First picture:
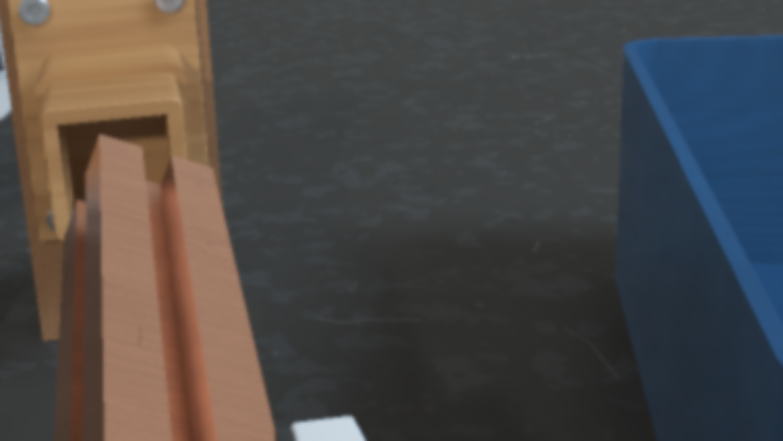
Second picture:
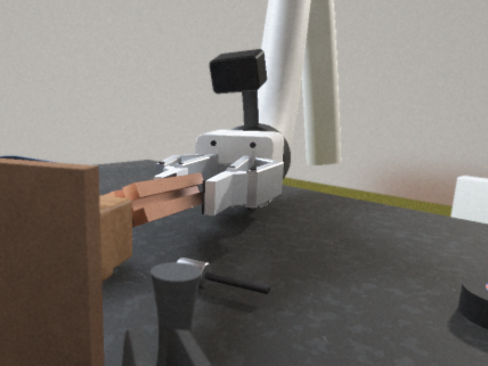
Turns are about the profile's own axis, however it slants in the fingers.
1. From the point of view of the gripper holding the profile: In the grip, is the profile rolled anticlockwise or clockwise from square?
Clockwise

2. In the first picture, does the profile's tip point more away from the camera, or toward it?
Away

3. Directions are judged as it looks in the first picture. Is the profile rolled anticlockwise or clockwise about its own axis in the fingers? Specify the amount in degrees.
Clockwise, 24°

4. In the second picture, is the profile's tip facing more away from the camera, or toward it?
Toward
